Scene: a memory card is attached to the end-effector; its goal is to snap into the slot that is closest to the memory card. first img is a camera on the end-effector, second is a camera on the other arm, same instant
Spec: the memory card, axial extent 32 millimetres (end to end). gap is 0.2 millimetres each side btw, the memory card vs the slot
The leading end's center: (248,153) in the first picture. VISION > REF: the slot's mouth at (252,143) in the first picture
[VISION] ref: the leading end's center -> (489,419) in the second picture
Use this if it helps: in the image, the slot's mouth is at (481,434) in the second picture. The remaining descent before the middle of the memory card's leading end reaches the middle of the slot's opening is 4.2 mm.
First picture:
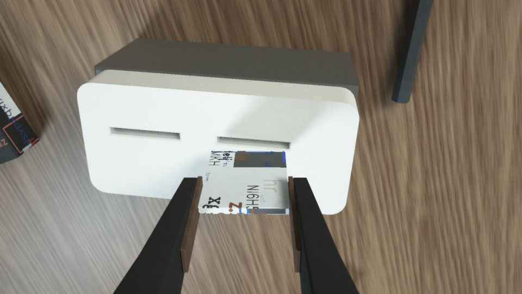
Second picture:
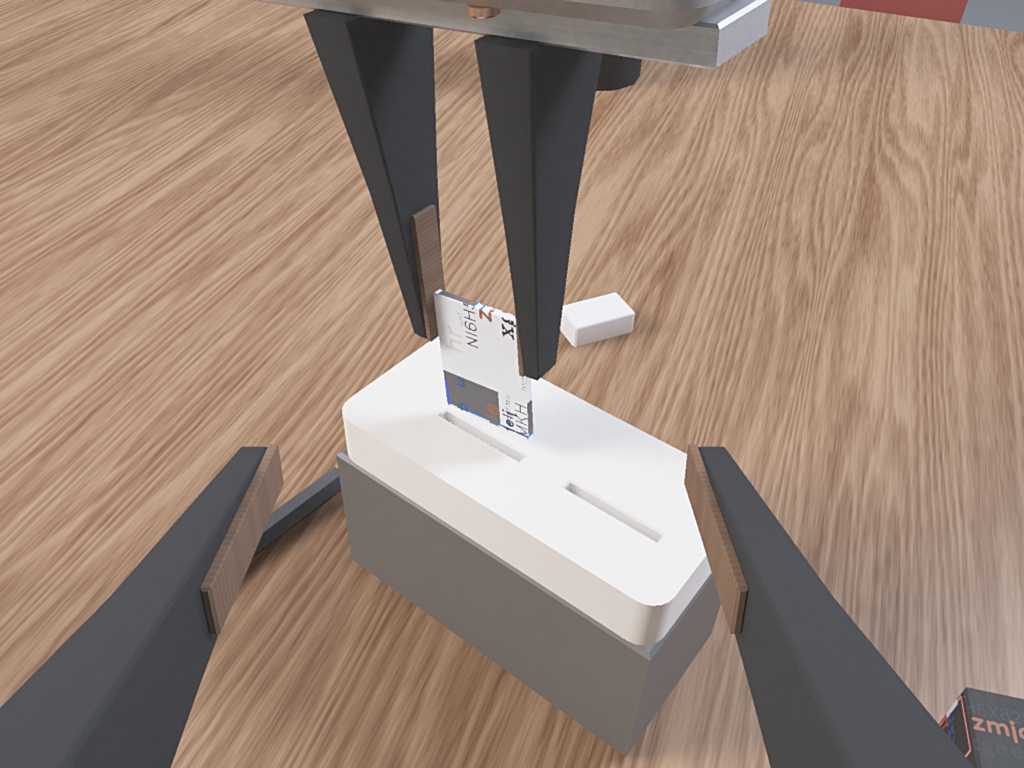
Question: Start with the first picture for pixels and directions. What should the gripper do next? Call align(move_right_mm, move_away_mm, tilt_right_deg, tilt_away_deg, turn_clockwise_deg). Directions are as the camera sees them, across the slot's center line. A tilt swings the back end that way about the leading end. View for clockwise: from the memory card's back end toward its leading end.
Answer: align(0.5, -1.8, -5, 1, 2)
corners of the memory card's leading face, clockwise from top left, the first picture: (211,150), (285,150), (285,156), (211,156)
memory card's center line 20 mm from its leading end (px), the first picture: (245,186)
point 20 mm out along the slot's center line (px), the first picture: (244,174)
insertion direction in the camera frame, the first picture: [0.11, -0.45, 0.88]
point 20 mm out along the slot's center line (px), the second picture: (482,370)
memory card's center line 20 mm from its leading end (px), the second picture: (483,351)
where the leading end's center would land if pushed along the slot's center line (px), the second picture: (489,432)
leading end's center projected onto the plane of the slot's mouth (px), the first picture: (250,147)
